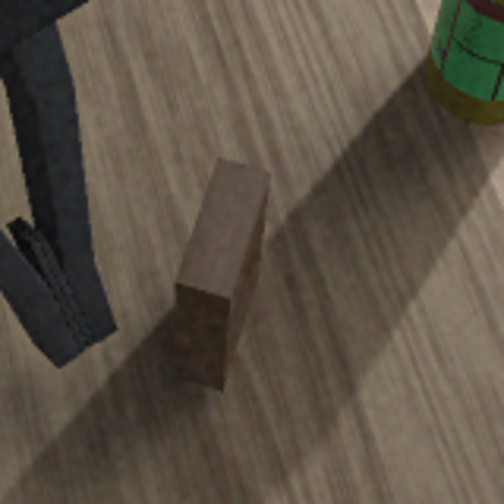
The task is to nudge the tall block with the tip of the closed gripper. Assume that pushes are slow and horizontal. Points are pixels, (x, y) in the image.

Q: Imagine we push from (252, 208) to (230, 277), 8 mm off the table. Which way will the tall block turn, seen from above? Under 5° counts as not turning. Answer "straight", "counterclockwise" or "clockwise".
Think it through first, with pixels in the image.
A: In the image, it goes mostly down.
The center of mass is at (220, 278). Projected to the push's height, it's at (218, 314).
The push's line passes through the center of mass.
Pushing down, through the center of mass, slides it with almost no turn.
Answer: straight
